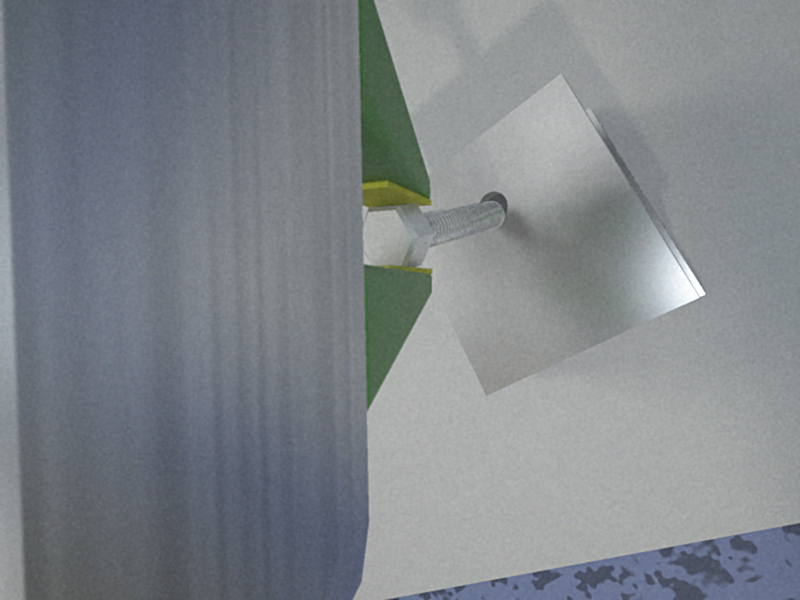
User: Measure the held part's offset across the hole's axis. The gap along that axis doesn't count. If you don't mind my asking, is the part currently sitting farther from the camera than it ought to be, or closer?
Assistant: closer
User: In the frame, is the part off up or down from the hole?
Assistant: down
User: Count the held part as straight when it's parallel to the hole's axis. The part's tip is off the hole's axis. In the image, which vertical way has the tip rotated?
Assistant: Up
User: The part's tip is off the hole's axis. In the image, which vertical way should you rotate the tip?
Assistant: Down
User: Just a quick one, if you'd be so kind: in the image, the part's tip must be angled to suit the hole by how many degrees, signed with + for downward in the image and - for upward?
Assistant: +10.2°
